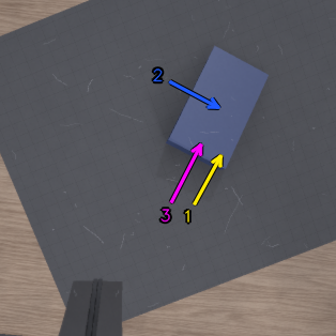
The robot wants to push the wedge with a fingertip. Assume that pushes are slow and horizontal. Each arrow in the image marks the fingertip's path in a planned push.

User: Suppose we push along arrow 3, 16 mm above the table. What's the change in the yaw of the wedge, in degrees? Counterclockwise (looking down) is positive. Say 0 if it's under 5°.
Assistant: 0
